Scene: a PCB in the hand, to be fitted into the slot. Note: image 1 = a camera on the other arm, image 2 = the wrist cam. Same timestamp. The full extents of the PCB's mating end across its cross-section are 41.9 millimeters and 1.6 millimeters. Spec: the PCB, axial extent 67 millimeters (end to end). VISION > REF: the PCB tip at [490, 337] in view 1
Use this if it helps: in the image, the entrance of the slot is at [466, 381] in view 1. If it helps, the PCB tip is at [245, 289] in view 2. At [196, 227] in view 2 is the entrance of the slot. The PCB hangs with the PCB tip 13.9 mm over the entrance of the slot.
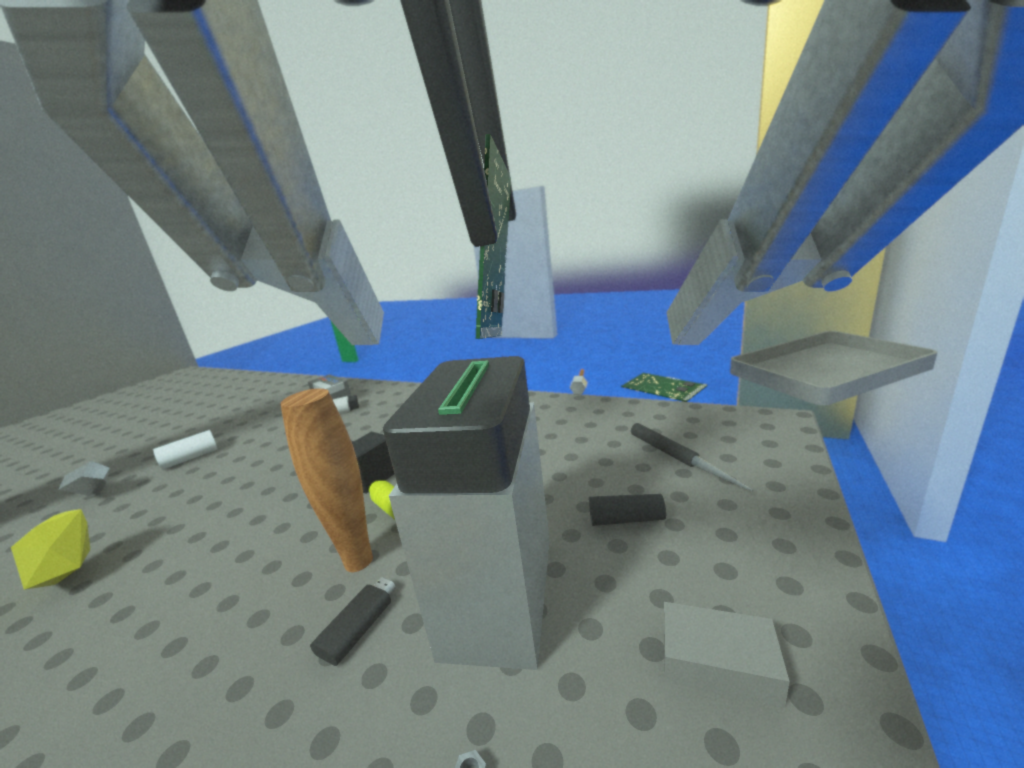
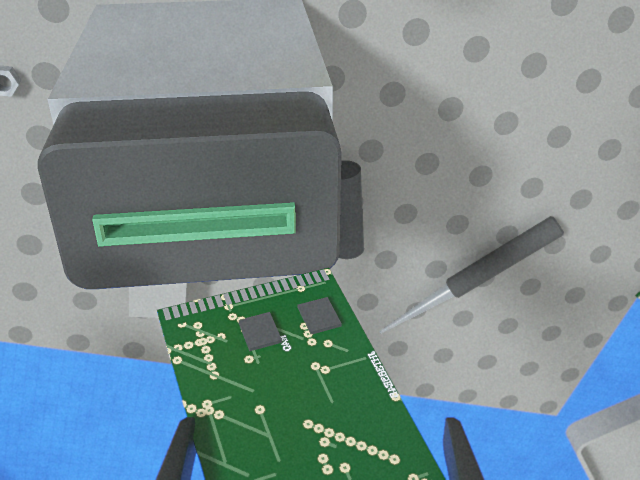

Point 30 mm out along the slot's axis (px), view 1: [453, 305]
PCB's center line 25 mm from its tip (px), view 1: [493, 273]
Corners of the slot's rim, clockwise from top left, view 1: [474, 362], [482, 362], [455, 405], [445, 405]
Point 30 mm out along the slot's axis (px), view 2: [192, 306]
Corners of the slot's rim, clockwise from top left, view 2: [102, 226], [287, 215], [287, 228], [105, 239]
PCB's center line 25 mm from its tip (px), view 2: [280, 371]
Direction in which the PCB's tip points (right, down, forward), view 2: [-0.36, -0.64, 0.68]
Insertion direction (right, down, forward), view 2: [-0.12, -0.56, 0.82]
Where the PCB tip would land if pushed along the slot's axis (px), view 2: [244, 255]
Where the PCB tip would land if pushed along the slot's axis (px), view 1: [494, 369]
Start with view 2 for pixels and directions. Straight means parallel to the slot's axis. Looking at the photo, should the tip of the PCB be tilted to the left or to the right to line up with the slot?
To the right.
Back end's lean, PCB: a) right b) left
a
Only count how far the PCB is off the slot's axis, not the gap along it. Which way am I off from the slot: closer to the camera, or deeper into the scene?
Deeper into the scene.
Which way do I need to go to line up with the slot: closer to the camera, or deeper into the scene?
Closer to the camera.
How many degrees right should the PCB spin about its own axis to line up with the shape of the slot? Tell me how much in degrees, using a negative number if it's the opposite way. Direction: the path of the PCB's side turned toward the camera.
0
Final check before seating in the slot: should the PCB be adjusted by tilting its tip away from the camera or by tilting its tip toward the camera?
It should be adjusted by tilting its tip 8° away from the camera.
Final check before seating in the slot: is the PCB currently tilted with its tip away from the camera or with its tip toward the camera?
It is tilted with its tip 8° toward the camera.
